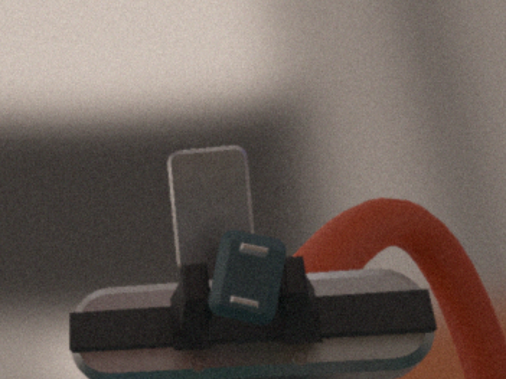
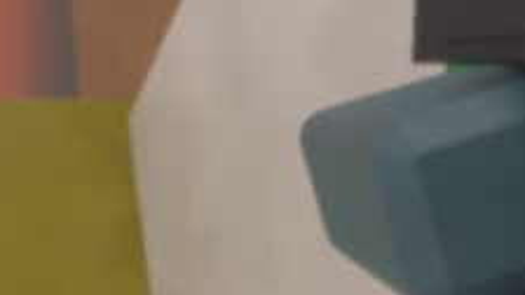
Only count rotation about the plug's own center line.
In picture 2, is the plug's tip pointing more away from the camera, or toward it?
Away
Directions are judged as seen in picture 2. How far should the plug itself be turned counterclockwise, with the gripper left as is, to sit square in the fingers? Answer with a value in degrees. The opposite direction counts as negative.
-17
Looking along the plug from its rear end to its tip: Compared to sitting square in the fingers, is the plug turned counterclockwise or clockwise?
Counterclockwise
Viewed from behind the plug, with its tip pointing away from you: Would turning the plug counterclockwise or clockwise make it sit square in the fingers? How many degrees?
Clockwise, 17°
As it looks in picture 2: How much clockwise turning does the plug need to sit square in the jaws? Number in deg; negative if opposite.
17
